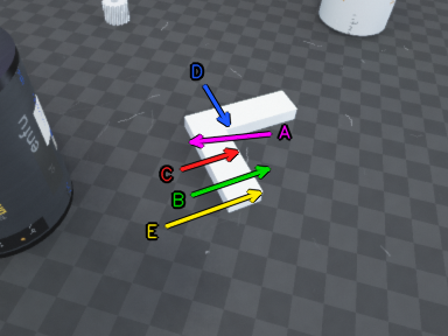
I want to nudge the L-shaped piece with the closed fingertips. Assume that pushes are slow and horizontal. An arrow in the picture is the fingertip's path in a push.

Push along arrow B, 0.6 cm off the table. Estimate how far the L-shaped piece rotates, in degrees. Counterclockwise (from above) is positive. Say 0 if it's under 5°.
35
